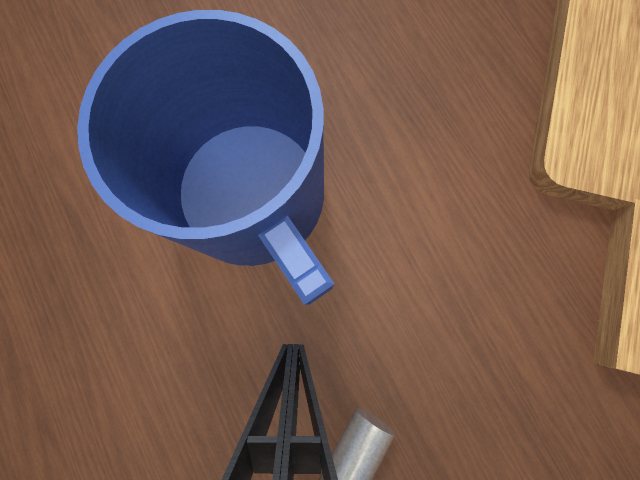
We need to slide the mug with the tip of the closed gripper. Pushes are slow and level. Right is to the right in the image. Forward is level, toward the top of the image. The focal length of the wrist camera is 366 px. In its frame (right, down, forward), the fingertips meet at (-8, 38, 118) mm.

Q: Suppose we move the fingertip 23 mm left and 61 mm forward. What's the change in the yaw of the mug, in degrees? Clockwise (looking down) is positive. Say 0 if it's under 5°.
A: 0

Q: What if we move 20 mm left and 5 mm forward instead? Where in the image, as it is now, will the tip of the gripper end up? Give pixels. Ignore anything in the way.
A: (233, 340)

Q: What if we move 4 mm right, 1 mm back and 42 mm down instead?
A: (311, 345)

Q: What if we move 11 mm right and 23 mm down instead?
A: (327, 348)

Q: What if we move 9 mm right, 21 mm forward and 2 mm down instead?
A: (322, 289)

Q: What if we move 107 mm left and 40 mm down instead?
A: (55, 343)

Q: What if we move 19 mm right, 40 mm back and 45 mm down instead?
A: (347, 441)

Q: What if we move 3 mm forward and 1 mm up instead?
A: (293, 346)

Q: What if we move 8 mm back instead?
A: (293, 381)
